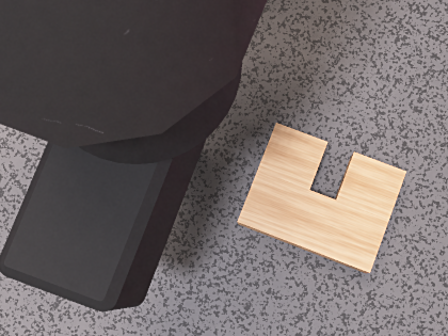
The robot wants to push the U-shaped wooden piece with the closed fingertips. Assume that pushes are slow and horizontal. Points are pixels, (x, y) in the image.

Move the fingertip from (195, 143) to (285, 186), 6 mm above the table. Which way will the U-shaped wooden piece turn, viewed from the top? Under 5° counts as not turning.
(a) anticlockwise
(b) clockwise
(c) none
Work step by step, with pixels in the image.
In the image, it goes mostly right.
The center of mass is at (320, 201).
The push's line passes through the center of mass.
Pushing right, through the center of mass, slides it with almost no turn.
Answer: c
